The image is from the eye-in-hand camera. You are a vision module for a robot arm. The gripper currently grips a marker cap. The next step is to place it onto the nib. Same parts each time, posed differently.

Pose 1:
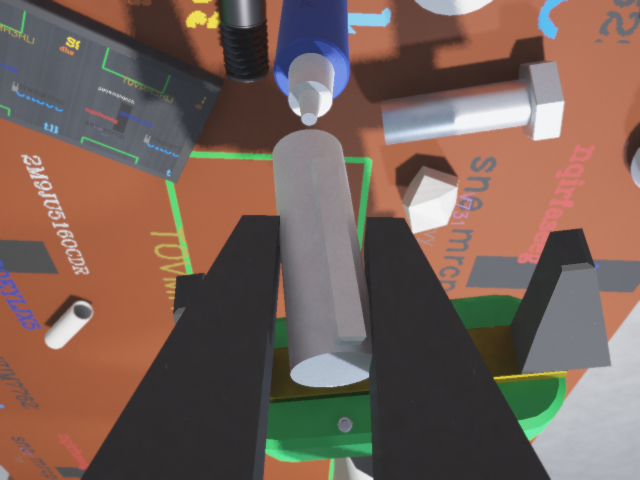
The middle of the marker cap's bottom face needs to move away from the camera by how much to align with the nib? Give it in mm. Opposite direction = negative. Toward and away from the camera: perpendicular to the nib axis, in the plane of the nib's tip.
-0.1
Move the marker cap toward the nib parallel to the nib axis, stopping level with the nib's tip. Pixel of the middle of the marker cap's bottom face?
(309, 119)
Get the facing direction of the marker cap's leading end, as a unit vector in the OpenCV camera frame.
[-0.11, -0.81, 0.57]
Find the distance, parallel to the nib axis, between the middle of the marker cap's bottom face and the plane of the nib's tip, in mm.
12.6 mm

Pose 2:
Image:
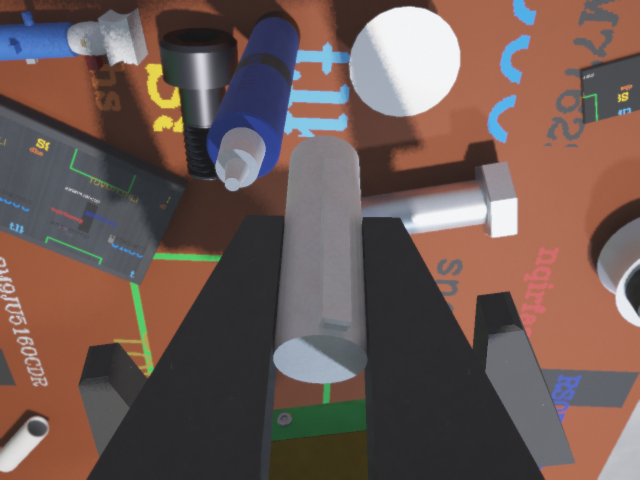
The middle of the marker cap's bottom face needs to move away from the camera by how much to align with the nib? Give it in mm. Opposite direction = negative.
11.6
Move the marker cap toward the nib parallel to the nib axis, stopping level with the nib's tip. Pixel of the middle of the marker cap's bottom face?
(324, 156)
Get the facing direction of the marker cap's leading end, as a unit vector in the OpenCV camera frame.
[0.02, -0.73, 0.68]
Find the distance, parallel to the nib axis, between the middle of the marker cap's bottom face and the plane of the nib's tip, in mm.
2.9 mm
